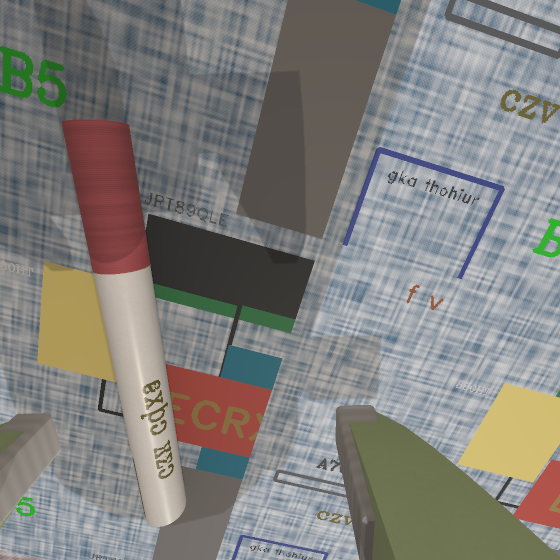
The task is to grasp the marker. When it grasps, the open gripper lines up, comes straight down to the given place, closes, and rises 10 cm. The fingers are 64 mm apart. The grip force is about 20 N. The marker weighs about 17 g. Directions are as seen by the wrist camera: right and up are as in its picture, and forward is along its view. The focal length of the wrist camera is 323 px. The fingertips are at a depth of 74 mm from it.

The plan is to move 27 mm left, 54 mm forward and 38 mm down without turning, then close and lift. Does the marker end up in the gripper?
Yes

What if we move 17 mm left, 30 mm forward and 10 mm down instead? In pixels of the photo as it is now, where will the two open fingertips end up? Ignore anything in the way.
(70, 417) and (266, 412)

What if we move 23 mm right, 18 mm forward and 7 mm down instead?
(180, 427) and (405, 422)
